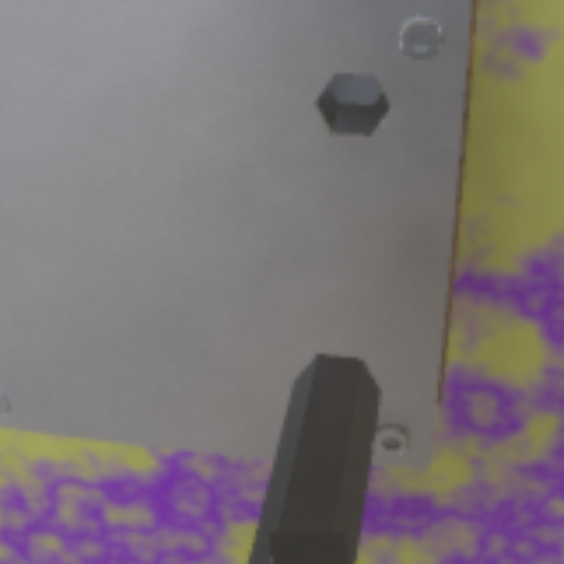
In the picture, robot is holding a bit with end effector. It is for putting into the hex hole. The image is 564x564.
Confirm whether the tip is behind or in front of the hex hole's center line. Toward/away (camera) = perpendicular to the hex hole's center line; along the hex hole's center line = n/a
behind

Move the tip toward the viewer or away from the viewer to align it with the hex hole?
toward

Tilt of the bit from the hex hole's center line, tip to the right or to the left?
right

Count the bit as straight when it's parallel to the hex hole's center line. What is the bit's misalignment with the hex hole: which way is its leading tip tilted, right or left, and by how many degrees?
Right, 3 degrees
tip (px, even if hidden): (338,383)
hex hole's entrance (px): (353,106)
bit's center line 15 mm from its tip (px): (317,489)
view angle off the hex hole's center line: 24 degrees
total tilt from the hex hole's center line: 3 degrees
